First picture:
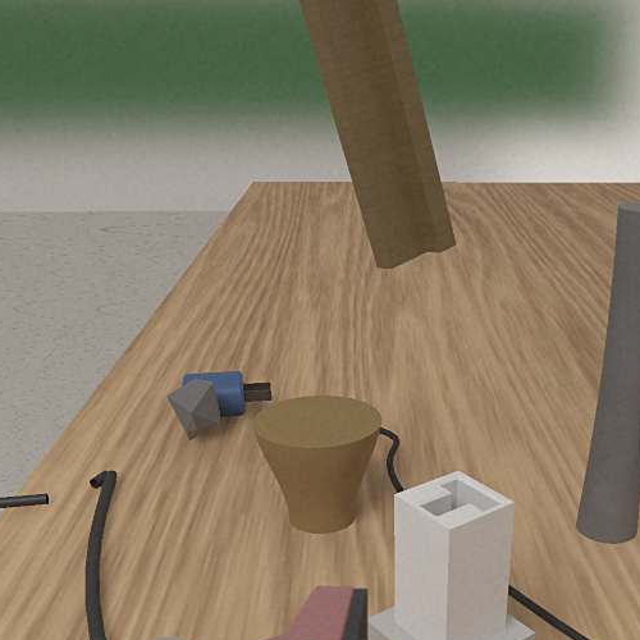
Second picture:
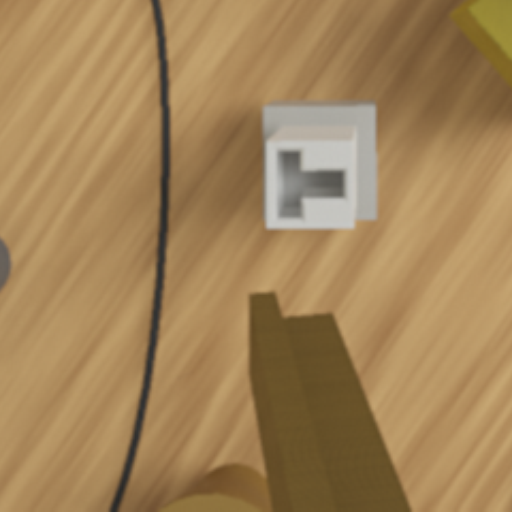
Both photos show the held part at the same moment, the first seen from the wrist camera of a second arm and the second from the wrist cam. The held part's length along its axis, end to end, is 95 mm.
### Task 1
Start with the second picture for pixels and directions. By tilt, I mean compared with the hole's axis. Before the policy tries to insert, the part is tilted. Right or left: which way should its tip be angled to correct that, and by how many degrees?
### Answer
Right, 13 degrees
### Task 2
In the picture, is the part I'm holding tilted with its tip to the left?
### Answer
Yes
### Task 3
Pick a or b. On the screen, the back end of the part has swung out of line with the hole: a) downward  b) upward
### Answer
a
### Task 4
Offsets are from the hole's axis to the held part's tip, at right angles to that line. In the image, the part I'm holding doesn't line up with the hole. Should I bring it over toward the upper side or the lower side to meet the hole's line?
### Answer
upper
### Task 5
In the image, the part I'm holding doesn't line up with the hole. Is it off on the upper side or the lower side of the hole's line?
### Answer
lower
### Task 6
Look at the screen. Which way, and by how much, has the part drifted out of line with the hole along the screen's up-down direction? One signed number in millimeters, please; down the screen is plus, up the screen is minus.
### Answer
+21.1 mm
